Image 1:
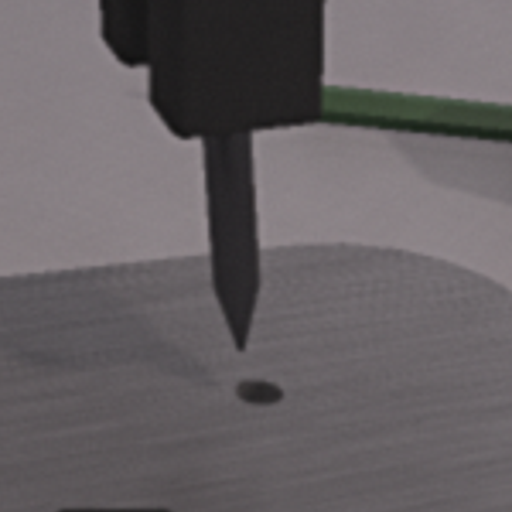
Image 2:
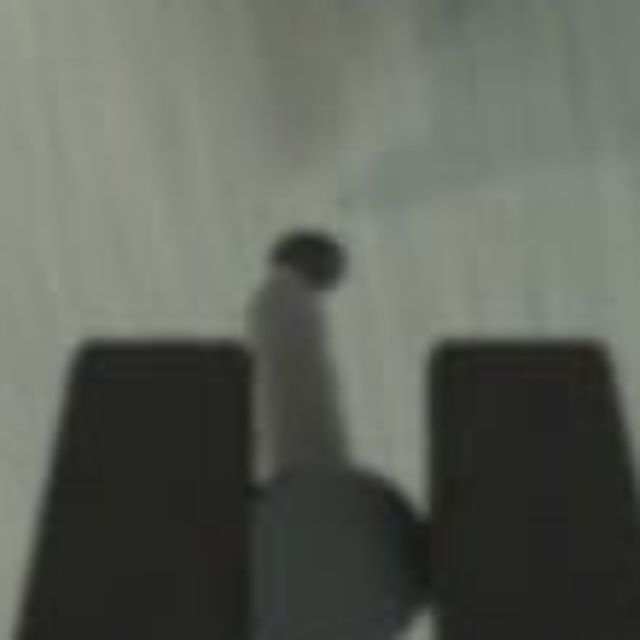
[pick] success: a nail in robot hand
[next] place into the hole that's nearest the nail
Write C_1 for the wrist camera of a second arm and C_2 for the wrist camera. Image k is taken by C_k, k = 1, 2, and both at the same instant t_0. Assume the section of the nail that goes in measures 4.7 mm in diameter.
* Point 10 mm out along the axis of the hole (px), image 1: [270, 302]
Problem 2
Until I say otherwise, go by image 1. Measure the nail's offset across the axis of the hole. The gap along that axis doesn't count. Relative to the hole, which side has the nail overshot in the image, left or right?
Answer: Left
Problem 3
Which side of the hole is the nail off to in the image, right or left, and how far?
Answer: Left, 2.2 mm
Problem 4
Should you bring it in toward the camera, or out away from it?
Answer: Out away from it
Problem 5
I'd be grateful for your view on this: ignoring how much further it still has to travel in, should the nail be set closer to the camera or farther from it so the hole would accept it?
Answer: farther
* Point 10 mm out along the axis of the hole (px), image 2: [306, 351]
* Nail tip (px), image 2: [278, 269]
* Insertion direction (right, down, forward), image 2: [0.02, -0.35, 0.94]
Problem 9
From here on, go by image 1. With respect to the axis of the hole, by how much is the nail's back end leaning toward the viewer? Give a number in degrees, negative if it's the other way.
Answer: -1.1
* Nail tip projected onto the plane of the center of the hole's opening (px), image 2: [279, 220]
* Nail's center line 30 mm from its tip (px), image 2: [315, 501]
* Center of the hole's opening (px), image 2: [308, 263]
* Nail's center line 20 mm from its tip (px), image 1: [228, 158]
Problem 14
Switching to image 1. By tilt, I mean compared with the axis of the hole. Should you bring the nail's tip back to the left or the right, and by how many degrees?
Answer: The left, 10.2°
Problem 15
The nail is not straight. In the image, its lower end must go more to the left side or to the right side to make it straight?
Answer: left
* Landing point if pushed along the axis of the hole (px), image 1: [234, 403]
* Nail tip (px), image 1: [241, 350]
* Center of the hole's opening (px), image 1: [258, 392]
